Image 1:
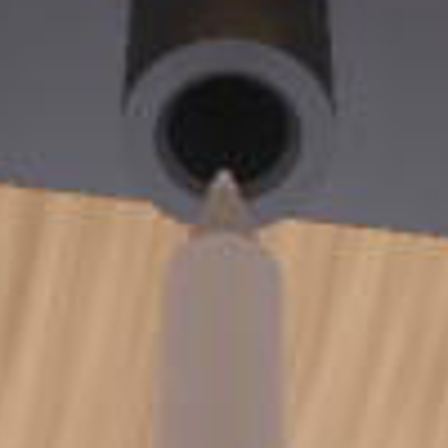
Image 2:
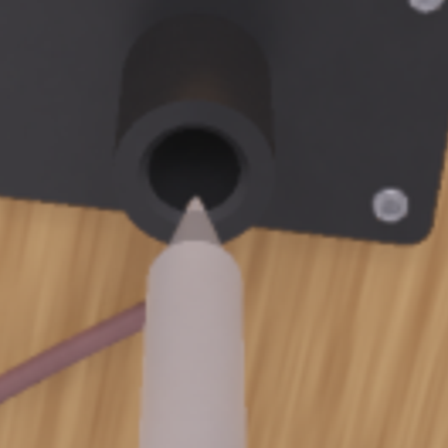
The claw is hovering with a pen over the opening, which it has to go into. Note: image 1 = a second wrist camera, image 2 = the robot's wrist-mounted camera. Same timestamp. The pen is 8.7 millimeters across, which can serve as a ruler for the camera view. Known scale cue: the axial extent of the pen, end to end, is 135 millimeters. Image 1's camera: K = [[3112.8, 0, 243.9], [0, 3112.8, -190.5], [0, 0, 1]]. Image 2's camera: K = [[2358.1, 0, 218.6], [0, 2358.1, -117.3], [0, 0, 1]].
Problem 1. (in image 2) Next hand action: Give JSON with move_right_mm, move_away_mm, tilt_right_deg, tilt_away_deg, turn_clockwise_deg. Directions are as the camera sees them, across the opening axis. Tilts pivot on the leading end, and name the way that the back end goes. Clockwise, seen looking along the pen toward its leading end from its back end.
{"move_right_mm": -0.2, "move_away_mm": 0.0, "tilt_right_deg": 0, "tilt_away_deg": 0, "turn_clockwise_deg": 0}
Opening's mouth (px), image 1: (227, 137)
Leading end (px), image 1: (224, 175)
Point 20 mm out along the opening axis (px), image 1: (226, 266)
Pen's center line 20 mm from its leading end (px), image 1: (221, 311)
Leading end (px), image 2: (195, 202)
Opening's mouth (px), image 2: (193, 175)
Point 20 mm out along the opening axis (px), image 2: (191, 267)
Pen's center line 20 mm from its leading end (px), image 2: (194, 300)
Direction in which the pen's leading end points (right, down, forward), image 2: [0.00, -0.31, 0.95]
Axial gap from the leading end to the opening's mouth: 6.3 mm
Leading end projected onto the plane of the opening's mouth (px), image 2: (196, 175)
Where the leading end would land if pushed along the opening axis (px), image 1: (224, 137)

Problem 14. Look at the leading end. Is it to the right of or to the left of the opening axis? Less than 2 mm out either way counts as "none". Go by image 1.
none

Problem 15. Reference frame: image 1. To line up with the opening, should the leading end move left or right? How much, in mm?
0.2 mm right
